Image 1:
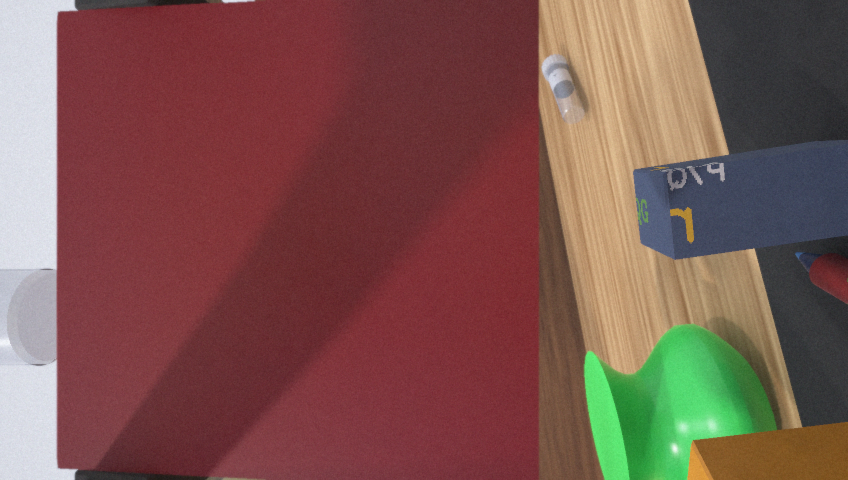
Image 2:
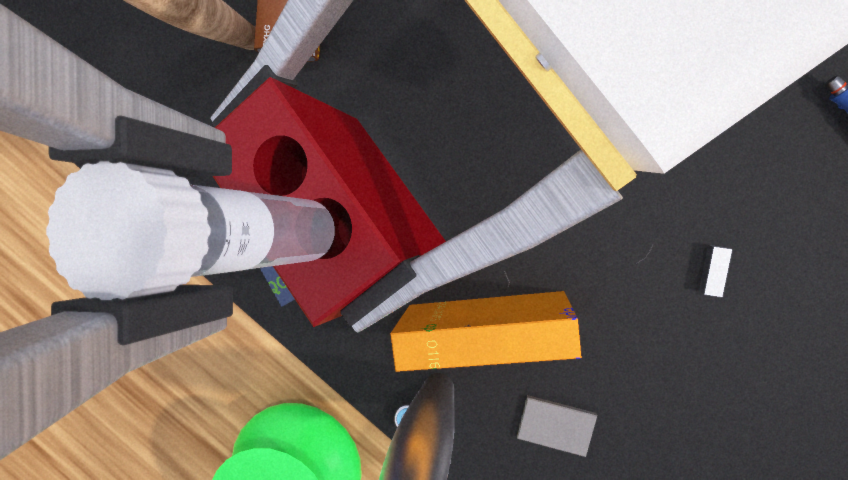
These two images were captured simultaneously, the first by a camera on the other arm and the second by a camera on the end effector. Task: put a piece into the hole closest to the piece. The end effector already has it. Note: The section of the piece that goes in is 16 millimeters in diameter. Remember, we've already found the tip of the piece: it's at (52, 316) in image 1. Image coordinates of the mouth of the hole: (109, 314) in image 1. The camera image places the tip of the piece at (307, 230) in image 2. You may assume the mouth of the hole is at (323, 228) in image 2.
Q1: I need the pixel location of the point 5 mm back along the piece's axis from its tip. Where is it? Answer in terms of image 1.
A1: (23, 316)
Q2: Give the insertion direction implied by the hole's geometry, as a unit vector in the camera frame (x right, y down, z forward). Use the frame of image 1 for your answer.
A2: [0.99, 0.00, -0.12]
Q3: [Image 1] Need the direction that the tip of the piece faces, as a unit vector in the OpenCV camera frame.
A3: [1.00, -0.01, -0.08]
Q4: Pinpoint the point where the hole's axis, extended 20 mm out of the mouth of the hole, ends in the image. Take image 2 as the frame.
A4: (287, 229)
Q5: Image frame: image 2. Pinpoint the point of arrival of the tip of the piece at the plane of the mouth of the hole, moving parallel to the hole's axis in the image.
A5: (324, 229)
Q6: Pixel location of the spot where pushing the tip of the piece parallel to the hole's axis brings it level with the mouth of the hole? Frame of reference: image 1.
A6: (109, 317)
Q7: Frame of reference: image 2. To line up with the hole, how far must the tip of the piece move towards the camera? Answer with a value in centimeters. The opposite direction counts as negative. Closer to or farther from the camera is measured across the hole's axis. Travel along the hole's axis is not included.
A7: -0.02
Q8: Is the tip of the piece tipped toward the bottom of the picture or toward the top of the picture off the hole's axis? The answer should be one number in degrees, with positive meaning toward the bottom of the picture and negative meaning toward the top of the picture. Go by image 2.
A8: 1
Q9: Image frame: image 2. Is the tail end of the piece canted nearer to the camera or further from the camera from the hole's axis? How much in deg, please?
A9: nearer, 2°
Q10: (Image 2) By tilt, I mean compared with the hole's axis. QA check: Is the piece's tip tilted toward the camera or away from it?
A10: The tip is tilted 2° away from the camera.
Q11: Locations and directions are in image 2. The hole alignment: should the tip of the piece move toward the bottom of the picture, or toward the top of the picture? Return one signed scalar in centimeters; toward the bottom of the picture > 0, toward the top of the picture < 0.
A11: -0.04
